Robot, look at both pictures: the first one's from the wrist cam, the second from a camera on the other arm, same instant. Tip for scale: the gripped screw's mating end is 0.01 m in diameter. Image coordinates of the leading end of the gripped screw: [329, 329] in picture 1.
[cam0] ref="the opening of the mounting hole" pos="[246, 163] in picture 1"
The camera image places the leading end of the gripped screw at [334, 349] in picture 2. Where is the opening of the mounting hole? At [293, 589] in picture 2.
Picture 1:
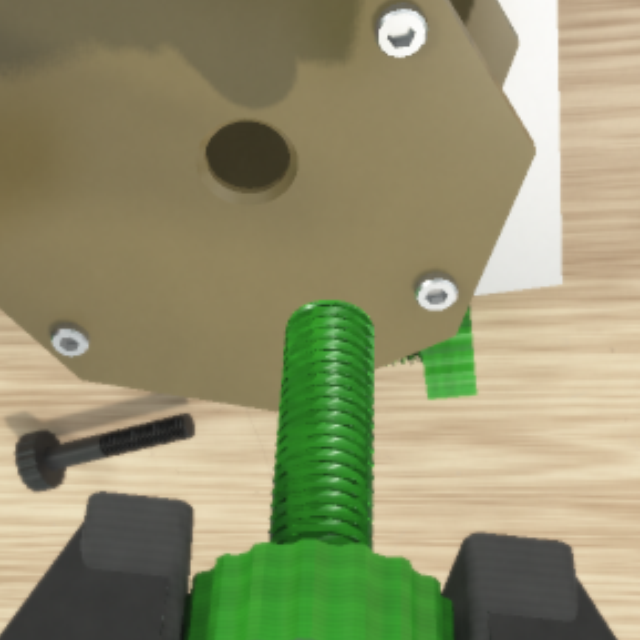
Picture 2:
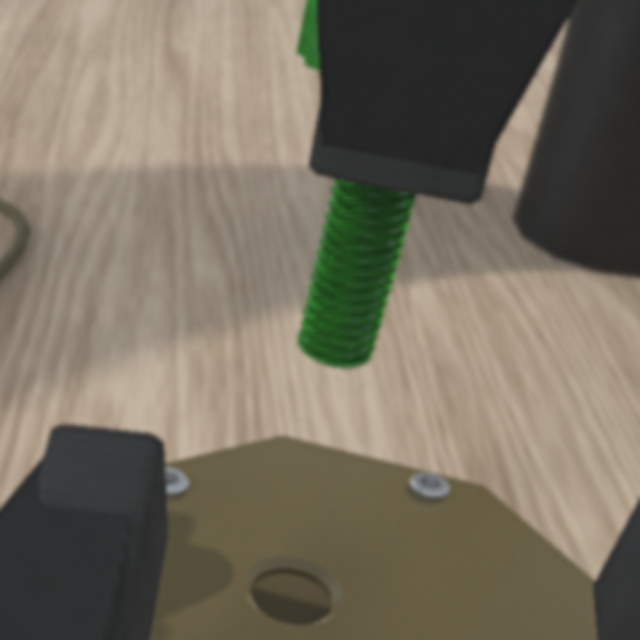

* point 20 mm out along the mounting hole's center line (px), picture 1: [234, 267]
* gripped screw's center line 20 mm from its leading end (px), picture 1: [323, 476]
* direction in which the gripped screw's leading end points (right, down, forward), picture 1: [0.11, -0.80, 0.59]
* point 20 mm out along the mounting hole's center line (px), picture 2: [321, 465]
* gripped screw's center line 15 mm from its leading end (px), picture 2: [361, 240]
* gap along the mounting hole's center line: 0.030 m
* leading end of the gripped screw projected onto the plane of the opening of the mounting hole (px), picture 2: [294, 534]
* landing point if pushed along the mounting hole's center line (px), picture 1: [335, 164]
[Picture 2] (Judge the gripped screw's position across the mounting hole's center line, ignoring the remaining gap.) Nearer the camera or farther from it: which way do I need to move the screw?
Nearer the camera.
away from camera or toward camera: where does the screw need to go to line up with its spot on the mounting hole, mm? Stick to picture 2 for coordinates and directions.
toward camera, 11 mm
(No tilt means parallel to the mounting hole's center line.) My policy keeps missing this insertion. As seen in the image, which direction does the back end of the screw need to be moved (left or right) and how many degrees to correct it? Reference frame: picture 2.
Left, 2 degrees
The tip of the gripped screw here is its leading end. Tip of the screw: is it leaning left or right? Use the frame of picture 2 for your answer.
Left.
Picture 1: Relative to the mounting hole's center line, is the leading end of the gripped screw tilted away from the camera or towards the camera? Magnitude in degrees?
2° towards
